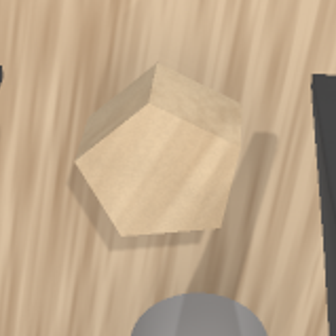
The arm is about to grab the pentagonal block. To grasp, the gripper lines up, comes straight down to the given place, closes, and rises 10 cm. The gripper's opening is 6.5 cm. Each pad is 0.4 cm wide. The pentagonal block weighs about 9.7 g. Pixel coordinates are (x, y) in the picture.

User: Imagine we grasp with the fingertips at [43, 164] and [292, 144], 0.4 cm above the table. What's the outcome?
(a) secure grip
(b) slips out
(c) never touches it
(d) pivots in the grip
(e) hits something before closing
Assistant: a
